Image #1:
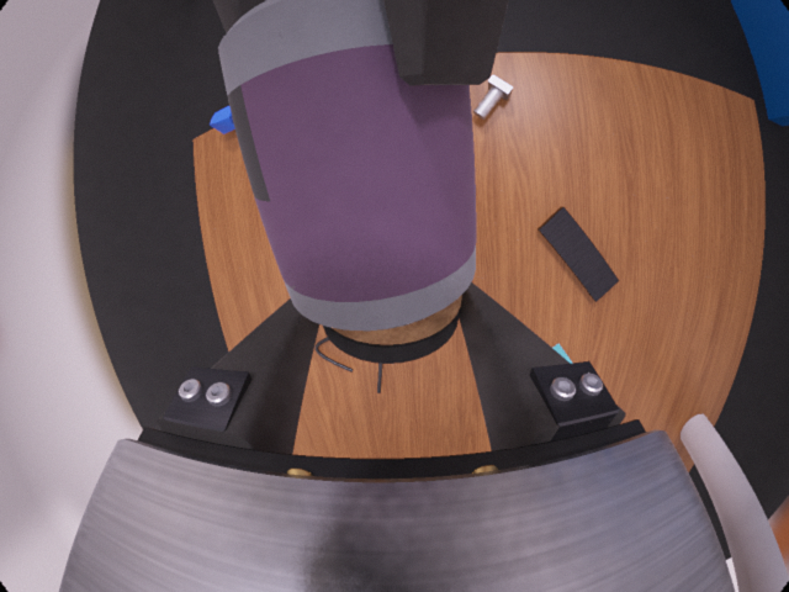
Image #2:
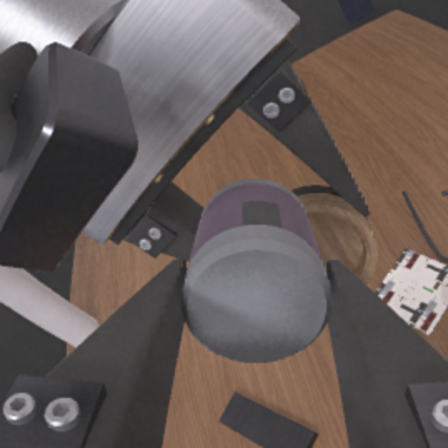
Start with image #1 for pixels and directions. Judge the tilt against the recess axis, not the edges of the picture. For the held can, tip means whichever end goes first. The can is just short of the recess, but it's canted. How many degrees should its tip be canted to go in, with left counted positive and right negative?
+6°
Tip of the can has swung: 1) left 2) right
2
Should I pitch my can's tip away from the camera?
Yes.
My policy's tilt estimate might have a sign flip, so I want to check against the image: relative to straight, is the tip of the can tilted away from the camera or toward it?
The tip is tilted toward the camera.
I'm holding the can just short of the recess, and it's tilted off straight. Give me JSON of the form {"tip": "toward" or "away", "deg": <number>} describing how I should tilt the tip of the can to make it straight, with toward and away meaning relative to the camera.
{"tip": "away", "deg": 2}
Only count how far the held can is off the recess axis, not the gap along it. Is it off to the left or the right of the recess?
left
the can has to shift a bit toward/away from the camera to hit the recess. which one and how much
away, 38.0 mm
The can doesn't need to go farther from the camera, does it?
Yes, it does.
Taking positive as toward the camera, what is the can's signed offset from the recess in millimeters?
+38.0 mm
